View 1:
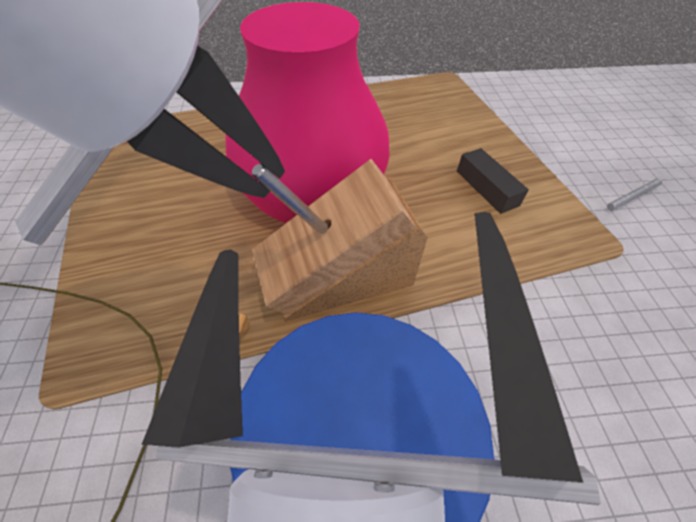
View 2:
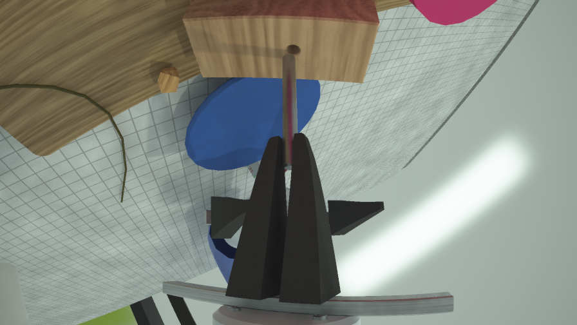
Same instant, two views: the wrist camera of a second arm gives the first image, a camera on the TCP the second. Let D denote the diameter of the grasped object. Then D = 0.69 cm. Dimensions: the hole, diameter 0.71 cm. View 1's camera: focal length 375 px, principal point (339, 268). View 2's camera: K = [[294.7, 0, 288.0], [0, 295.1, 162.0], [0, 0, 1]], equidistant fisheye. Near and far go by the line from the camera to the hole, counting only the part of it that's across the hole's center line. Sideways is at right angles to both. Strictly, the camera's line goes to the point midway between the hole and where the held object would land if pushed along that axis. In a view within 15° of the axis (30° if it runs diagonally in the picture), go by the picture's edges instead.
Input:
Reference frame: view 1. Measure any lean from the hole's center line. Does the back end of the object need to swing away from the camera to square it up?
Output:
Yes
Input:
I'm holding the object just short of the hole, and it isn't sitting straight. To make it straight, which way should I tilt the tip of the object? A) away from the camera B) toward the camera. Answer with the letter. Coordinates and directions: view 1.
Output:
B
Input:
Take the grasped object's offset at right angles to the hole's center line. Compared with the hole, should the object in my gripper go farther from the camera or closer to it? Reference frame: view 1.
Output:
It should go farther from the camera.
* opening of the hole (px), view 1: (326, 224)
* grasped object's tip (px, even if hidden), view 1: (323, 229)
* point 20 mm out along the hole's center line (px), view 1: (305, 207)
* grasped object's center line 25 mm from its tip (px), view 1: (300, 209)
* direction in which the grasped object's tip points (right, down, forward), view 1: [0.43, 0.34, 0.83]
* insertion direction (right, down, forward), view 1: [0.52, 0.35, 0.78]
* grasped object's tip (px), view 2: (288, 57)
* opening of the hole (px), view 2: (292, 50)
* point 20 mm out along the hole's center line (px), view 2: (290, 78)
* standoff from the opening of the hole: 1.8 mm
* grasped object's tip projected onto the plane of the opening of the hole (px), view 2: (289, 55)
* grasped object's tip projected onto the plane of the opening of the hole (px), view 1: (325, 230)
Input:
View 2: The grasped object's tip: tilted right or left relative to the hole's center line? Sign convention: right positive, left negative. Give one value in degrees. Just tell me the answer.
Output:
-5
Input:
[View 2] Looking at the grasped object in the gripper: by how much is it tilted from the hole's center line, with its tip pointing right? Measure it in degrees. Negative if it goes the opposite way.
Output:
-5
